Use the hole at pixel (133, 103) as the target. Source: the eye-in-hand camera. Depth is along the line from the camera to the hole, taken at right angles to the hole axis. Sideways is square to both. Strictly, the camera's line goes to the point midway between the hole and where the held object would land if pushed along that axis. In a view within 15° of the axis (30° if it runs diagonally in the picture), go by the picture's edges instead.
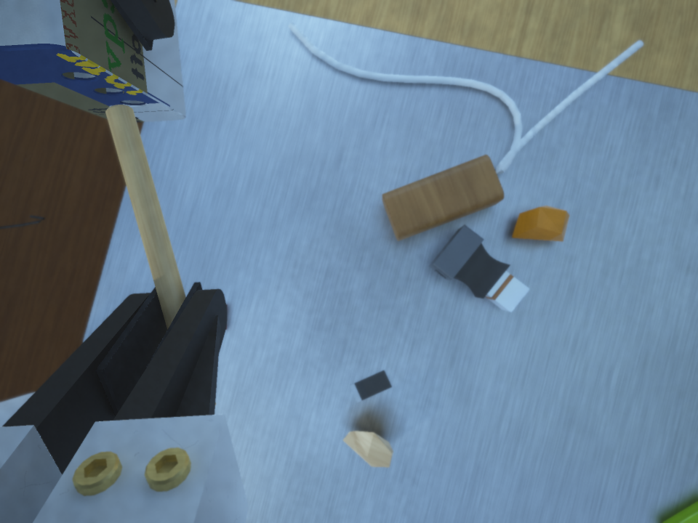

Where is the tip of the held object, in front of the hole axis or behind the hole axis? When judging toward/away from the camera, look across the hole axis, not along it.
in front

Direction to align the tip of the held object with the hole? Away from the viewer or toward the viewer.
away

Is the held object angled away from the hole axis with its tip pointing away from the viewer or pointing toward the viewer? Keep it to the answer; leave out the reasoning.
away

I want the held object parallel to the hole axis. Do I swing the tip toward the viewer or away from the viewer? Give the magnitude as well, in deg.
9° toward

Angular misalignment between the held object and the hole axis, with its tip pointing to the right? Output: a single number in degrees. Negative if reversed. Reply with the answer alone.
-8

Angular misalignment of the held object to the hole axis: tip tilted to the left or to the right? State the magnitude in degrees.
8° left

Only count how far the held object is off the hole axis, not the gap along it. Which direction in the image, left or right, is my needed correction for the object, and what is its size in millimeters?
Right, 3 mm
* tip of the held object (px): [118, 108]
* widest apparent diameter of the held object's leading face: 22 px
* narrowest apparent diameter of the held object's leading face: 8 px
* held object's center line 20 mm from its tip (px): [144, 197]
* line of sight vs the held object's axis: 68°
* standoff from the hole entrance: 5 mm
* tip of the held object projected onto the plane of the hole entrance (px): [116, 85]
